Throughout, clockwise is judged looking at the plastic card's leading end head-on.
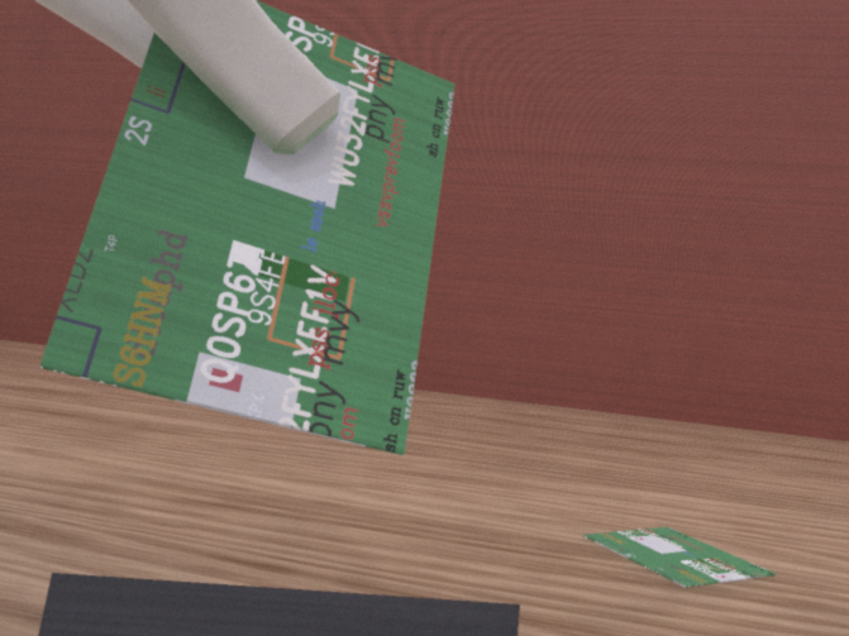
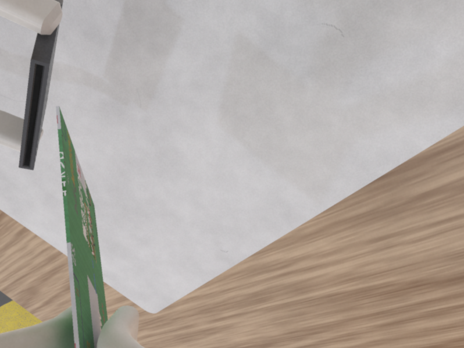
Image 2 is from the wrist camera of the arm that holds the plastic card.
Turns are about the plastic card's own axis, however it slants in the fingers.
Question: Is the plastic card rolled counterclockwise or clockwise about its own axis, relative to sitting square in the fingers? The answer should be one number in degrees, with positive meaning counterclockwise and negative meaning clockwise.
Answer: -1
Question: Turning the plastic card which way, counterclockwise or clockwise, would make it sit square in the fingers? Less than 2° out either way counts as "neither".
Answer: neither
